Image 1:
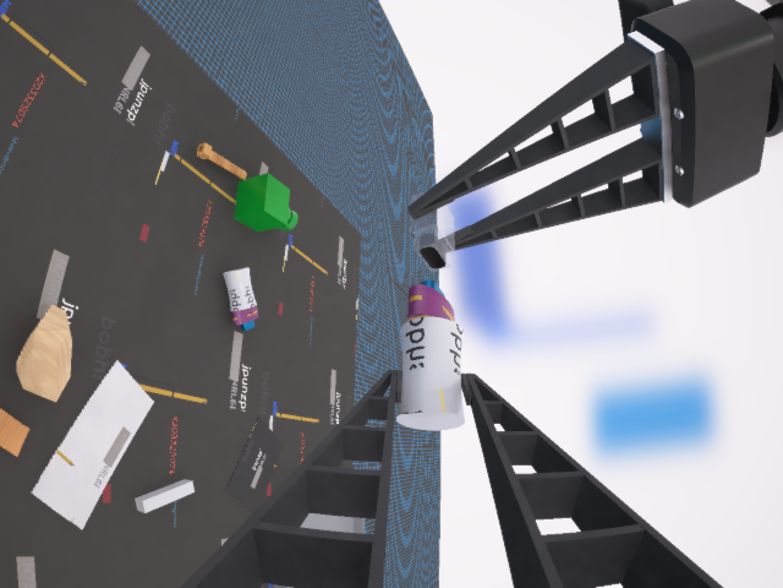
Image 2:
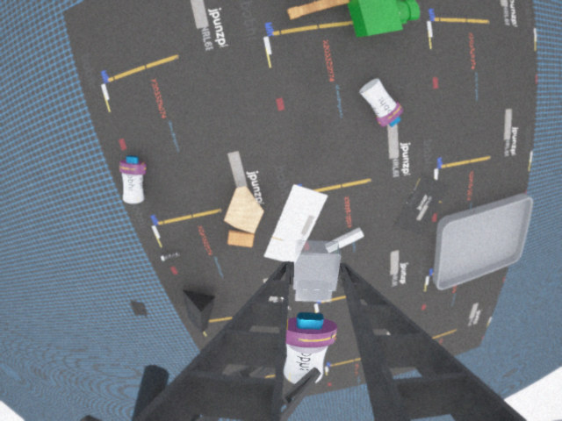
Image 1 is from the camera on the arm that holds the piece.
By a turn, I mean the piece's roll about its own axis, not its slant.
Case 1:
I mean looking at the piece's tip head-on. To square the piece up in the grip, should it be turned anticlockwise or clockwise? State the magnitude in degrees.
28° anticlockwise

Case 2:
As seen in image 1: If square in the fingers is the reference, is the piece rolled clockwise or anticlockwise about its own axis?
Anticlockwise
